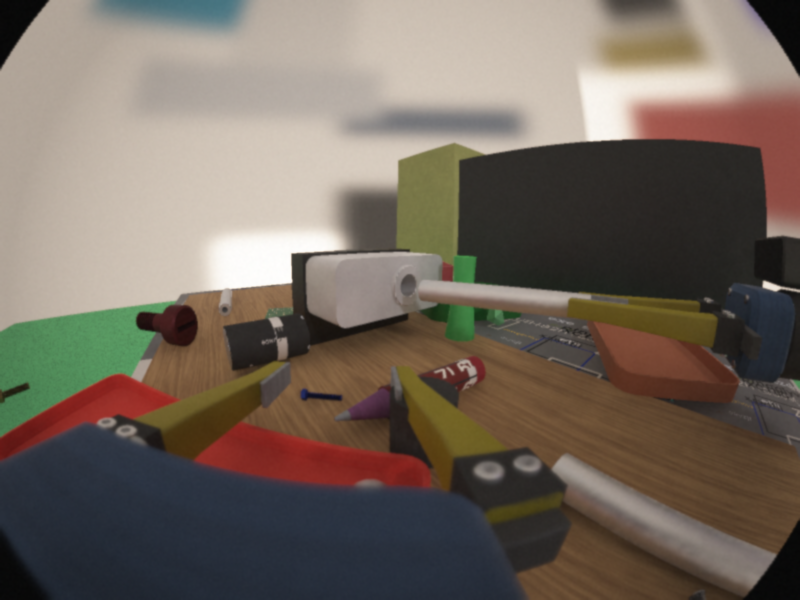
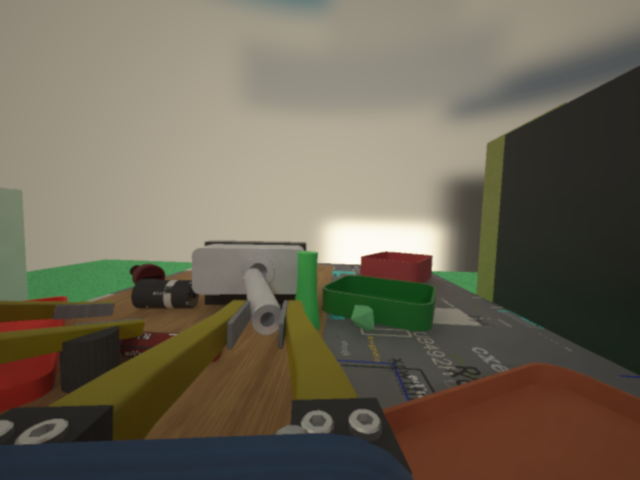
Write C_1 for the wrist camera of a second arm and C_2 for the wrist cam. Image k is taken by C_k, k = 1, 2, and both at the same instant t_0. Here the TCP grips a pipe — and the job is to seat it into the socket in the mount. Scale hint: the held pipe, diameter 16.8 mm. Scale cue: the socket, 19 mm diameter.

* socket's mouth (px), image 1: (408, 285)
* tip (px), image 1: (423, 290)
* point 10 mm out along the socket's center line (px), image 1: (418, 287)
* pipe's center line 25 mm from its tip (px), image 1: (452, 293)
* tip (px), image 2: (253, 276)
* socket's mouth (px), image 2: (258, 272)
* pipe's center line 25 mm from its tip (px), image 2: (254, 281)
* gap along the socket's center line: 18 mm
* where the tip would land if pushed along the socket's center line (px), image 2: (255, 273)
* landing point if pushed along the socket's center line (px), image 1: (406, 287)
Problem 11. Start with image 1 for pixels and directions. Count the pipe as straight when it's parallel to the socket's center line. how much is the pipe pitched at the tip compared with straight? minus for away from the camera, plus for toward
+11.3°
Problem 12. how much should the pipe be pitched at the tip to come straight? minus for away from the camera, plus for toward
-11.3°
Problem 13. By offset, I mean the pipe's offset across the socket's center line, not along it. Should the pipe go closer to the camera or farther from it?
Farther
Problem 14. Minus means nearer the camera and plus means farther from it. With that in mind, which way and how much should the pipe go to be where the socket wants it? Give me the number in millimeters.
+2 mm
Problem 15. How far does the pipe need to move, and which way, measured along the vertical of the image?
2 mm toward the top
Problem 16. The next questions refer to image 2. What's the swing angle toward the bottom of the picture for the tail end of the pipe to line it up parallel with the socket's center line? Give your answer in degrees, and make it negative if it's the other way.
1.7
